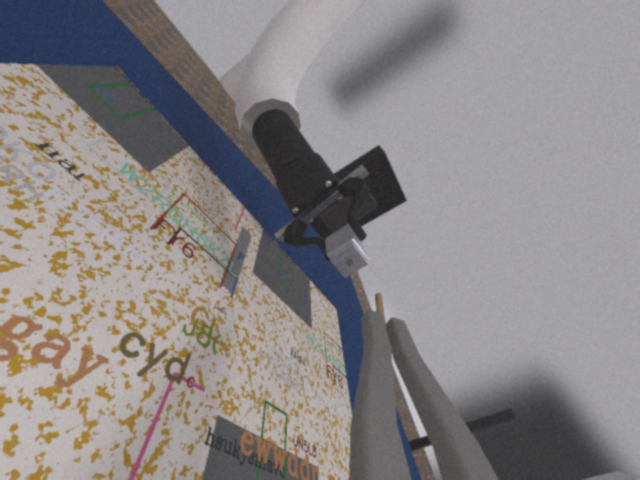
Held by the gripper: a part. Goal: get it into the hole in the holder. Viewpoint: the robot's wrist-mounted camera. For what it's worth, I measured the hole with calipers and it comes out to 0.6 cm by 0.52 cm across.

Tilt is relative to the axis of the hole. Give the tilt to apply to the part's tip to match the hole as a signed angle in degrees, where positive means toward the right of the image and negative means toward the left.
-7°
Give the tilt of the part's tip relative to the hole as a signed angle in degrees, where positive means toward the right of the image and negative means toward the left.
+7°
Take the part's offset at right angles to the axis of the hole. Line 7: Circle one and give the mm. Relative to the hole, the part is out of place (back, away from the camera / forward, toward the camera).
Back, away from the camera, 23.9 mm
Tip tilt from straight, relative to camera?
6° away from the camera.
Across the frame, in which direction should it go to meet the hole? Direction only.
left
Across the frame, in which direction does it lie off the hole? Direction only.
right
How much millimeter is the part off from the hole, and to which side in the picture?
13.0 mm to the right
